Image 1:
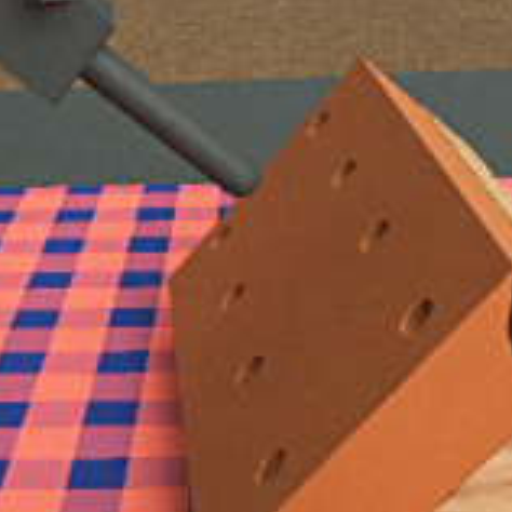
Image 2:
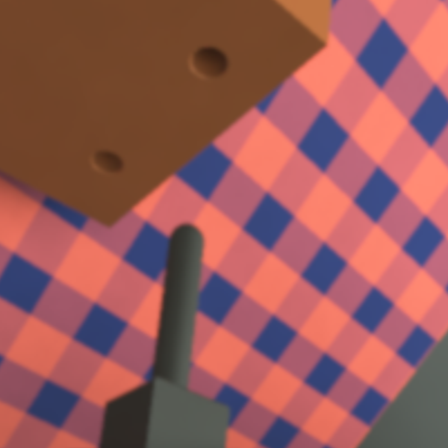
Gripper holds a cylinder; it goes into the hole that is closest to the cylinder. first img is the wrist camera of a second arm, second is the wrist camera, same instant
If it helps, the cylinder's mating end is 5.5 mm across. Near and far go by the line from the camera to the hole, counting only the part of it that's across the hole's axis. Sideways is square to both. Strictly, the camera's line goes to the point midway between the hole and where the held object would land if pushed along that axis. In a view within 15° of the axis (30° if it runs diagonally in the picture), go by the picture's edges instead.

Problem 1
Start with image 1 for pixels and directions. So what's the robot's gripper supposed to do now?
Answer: It's lined up and straight, so slide it straight in.

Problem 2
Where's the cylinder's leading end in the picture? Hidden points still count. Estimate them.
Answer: (255, 189)

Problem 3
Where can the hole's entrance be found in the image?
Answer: (416, 316)

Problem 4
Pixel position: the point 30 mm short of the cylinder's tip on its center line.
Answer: (78, 49)

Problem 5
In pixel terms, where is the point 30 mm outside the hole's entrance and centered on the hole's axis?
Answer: (259, 191)

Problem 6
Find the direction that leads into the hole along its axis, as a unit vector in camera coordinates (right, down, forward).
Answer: [0.77, 0.54, 0.34]

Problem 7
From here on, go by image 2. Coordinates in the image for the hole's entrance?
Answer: (209, 63)

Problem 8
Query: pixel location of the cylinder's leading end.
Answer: (188, 226)

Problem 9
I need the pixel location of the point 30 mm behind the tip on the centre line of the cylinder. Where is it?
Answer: (166, 410)

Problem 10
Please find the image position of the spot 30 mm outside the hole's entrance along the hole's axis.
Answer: (189, 223)

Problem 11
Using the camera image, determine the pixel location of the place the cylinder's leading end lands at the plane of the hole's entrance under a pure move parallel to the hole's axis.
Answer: (208, 63)

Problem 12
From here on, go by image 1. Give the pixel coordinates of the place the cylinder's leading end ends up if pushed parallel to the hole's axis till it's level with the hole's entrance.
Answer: (416, 316)
